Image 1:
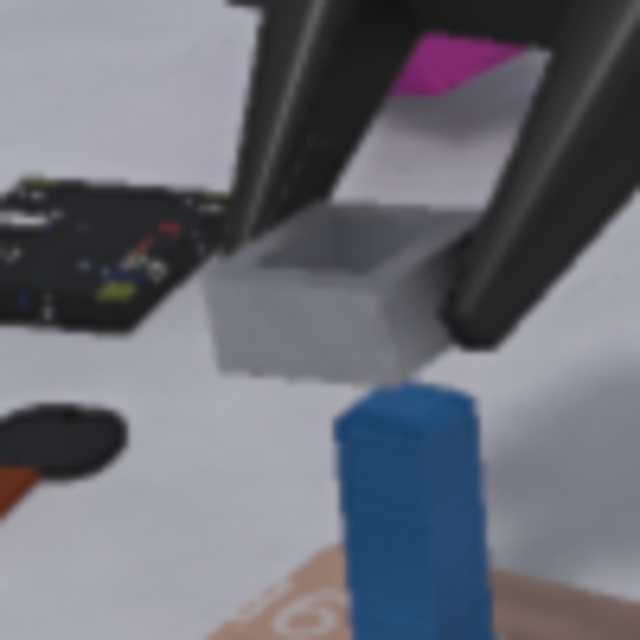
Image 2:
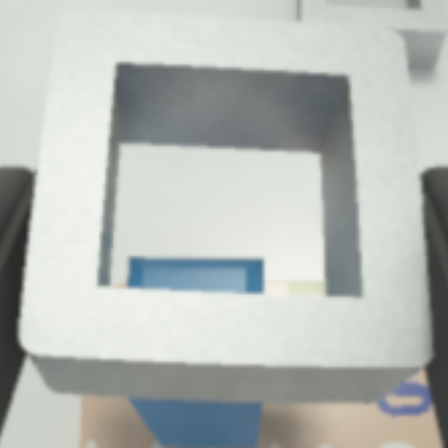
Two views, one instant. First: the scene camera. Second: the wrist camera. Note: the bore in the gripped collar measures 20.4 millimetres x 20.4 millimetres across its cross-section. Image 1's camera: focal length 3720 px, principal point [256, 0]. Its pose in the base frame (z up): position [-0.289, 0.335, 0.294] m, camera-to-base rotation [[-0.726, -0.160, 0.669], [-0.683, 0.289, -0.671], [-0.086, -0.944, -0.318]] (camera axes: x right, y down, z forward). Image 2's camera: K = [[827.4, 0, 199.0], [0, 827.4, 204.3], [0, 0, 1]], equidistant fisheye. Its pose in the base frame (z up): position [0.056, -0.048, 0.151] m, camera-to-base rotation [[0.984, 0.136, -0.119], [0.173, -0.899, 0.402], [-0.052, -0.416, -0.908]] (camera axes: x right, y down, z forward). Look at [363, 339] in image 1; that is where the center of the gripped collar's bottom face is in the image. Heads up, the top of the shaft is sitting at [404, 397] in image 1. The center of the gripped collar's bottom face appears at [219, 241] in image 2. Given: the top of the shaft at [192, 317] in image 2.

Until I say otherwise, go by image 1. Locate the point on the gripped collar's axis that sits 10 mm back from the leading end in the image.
[352, 274]

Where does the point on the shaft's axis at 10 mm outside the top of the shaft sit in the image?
[398, 334]

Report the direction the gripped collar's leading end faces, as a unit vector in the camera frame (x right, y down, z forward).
[0.17, 0.95, 0.26]

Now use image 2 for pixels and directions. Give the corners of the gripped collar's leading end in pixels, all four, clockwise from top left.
[72, 95], [367, 111], [385, 404], [42, 393]

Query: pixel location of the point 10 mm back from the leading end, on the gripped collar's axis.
[228, 197]

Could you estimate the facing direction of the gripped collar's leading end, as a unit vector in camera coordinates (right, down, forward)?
[-0.05, 0.42, 0.91]

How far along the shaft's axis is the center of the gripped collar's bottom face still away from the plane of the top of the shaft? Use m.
0.0105 m

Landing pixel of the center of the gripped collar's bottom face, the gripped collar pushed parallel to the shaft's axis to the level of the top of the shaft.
[222, 277]

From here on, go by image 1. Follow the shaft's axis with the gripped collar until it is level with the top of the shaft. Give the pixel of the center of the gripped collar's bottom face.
[369, 405]

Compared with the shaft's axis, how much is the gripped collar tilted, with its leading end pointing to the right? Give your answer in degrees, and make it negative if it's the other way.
5

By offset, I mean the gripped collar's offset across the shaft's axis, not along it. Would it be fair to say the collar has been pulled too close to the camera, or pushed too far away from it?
pulled

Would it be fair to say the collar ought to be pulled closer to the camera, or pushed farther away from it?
pushed

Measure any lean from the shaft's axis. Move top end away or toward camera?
toward

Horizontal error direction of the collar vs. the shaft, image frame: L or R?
L

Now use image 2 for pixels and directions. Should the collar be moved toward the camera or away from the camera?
toward the camera

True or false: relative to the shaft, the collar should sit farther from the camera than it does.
False
